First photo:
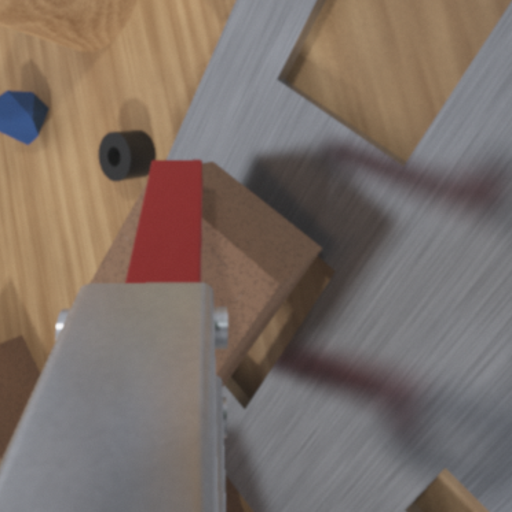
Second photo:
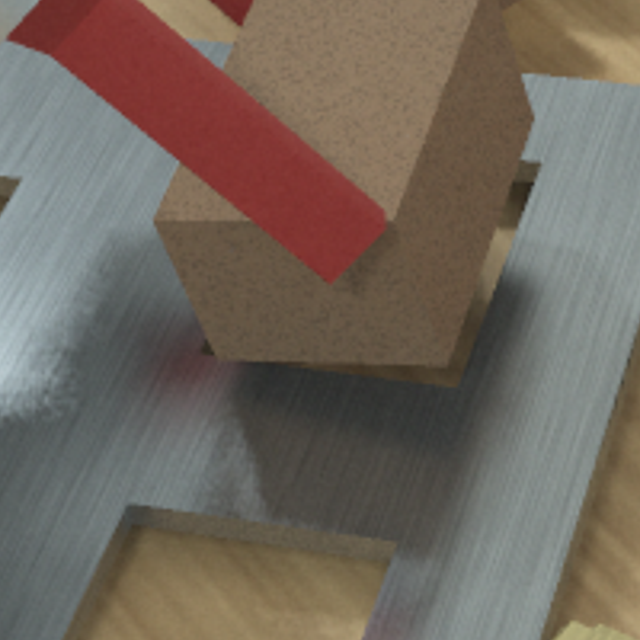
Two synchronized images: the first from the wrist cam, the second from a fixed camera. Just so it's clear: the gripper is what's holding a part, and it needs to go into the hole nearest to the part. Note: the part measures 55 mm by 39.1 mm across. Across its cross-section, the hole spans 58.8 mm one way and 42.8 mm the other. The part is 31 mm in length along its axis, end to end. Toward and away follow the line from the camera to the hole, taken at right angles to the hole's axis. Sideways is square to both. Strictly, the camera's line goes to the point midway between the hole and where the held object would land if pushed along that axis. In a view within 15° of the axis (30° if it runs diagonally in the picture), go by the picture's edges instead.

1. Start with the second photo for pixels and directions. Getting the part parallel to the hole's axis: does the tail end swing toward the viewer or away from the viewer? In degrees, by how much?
4° away
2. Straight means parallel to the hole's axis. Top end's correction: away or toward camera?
away
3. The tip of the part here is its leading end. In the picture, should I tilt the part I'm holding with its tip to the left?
Yes
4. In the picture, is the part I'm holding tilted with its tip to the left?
No
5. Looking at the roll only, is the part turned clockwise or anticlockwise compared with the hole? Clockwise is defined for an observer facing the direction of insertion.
clockwise
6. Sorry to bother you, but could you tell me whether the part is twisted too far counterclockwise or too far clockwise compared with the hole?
Clockwise
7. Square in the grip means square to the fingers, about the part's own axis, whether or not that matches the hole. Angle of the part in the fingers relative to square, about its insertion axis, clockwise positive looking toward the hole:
+23°
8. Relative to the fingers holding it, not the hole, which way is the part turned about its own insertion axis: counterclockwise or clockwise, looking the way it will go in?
Clockwise
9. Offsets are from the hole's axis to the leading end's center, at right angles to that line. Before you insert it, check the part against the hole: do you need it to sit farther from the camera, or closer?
Farther
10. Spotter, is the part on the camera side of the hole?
Yes
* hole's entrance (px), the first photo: (236, 292)
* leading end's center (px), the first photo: (216, 275)
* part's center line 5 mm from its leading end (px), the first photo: (208, 280)
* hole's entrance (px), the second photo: (376, 254)
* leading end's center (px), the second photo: (379, 237)
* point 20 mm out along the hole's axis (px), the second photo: (367, 159)
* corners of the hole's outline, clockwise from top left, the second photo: (304, 136), (542, 162), (457, 387), (199, 353)
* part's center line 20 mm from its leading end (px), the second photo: (344, 147)
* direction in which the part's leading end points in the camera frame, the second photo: [0.26, 0.67, 0.70]
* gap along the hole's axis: 10.5 mm
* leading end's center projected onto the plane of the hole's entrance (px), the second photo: (384, 286)
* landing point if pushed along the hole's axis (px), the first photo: (238, 266)
